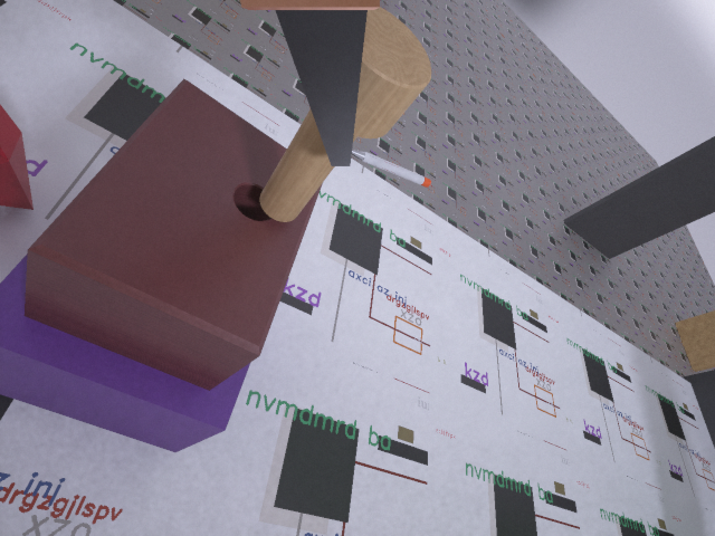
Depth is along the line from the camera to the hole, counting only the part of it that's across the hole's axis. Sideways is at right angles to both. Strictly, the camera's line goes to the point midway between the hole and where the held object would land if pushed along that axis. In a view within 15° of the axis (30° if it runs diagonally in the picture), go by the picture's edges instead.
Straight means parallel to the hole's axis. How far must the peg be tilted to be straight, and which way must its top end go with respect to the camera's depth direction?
4 degrees, top end away from the camera
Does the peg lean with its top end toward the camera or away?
toward
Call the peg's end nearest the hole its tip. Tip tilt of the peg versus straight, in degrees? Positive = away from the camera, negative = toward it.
+4°
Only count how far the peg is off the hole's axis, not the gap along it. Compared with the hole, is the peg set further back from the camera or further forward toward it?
Further back
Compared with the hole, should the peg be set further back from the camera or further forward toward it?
Further forward
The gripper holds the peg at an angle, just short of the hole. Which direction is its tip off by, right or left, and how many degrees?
Right, 4 degrees
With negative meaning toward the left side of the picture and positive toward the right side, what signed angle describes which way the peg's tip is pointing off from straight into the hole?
+4°
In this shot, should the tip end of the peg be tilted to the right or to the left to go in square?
It should be tilted to the left.
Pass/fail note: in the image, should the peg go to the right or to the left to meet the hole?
To the left
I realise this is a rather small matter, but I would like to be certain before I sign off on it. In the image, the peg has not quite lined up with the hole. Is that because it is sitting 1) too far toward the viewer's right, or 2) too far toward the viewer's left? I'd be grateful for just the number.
1
